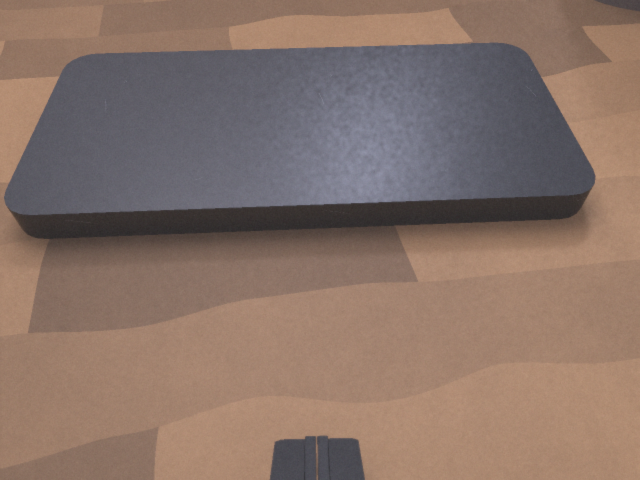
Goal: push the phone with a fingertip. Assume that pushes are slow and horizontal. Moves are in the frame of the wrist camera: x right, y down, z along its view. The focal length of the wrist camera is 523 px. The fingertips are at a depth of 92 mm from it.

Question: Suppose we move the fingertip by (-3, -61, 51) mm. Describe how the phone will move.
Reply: It slides along with almost no turn.

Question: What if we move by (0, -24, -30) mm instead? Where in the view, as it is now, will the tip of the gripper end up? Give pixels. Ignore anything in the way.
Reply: (315, 354)
